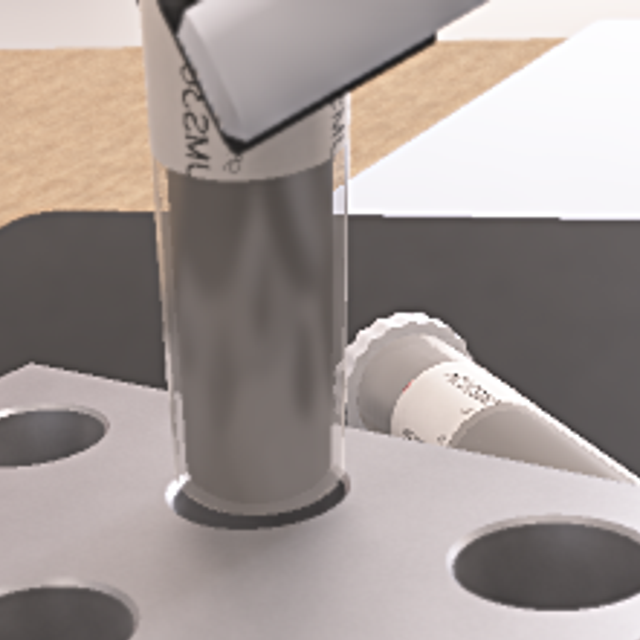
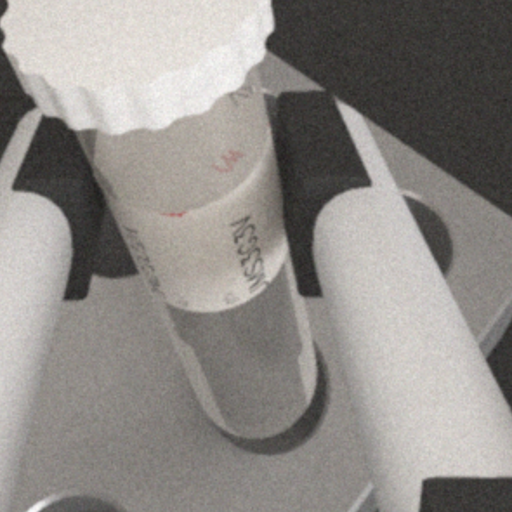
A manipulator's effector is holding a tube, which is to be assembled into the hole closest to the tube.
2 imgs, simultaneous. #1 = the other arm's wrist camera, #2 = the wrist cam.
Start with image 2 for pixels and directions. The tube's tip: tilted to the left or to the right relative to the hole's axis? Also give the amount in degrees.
11° right
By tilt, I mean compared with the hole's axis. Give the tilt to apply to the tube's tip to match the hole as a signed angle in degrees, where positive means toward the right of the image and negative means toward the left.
-11°
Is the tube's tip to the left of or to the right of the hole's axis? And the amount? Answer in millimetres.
2 mm left
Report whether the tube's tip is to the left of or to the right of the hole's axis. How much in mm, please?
2 mm left
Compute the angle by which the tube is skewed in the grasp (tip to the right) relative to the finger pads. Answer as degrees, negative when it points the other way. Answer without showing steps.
11
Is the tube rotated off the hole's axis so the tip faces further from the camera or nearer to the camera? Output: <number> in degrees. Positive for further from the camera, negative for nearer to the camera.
2
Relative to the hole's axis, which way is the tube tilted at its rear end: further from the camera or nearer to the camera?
Nearer
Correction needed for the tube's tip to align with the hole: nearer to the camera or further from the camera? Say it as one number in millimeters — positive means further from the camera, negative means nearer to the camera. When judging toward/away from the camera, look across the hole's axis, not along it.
0
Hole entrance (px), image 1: x=257, y=489
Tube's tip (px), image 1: x=258, y=470
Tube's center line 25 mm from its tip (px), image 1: x=254, y=329
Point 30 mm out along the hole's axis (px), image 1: x=245, y=307
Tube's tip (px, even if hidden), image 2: x=255, y=370
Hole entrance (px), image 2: x=263, y=378
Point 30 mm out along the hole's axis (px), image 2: x=272, y=311
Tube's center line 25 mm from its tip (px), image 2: x=237, y=315
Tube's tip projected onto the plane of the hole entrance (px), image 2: x=254, y=379
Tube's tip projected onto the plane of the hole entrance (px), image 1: x=260, y=494
